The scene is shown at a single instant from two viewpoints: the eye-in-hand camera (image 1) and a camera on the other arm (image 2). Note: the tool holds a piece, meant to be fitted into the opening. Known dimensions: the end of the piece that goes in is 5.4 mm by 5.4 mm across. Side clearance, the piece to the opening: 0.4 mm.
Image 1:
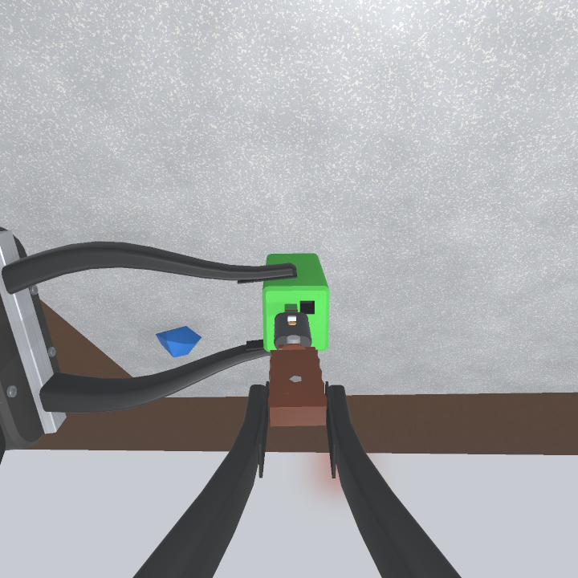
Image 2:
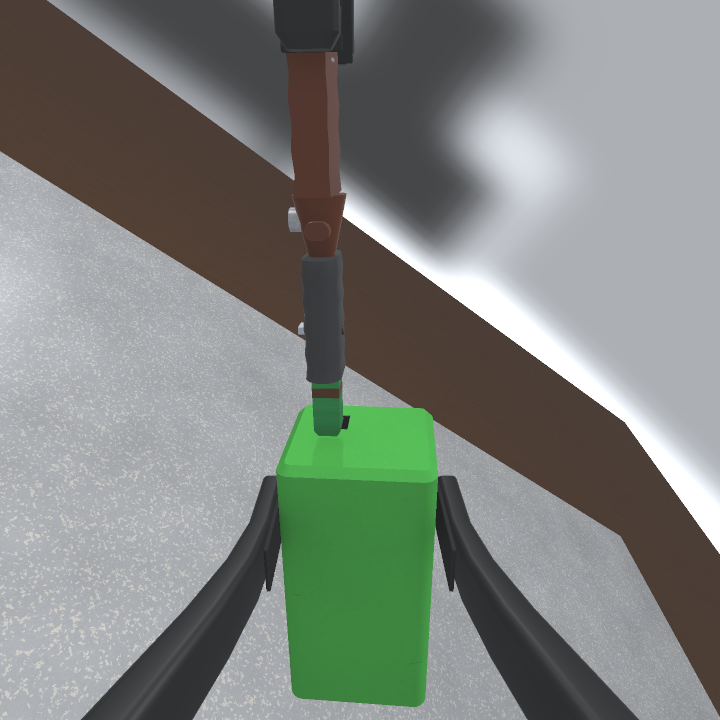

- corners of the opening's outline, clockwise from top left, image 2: (322, 415), (349, 415), (347, 429), (318, 428)

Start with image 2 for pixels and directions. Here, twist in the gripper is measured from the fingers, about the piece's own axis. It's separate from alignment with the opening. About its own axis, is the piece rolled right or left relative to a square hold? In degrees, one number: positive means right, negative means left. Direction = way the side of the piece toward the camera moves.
0.0
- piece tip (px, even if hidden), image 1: (290, 308)
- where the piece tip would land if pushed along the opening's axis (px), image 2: (329, 438)
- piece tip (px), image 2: (329, 431)
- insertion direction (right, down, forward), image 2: [0.00, 0.93, 0.37]

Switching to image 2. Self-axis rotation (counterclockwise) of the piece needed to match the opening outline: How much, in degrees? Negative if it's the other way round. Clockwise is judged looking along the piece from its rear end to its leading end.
0.0
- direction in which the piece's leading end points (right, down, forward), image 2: [0.02, 0.93, 0.36]

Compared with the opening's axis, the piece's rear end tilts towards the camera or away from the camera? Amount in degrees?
away, 0.2 deg

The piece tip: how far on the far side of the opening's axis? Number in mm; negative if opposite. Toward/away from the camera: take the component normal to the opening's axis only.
-7.2

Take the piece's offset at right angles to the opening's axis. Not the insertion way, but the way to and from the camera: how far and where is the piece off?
7.2 mm too close to the camera
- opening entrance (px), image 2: (334, 421)
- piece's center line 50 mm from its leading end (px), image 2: (318, 178)
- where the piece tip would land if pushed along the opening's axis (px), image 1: (290, 307)
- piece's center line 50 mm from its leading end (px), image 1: (294, 361)
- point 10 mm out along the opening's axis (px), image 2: (333, 380)
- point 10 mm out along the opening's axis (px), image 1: (308, 316)
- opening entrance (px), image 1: (307, 307)

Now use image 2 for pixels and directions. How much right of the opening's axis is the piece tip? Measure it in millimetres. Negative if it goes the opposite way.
-1.2

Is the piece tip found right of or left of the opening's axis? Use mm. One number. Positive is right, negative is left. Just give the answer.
-1.2
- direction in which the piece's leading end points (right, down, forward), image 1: [-0.02, -0.30, 0.95]

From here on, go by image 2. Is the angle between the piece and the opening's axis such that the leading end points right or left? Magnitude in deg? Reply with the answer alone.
right, 0.7 deg

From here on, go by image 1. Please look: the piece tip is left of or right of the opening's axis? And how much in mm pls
left, 7.3 mm

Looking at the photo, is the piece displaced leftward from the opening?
Yes
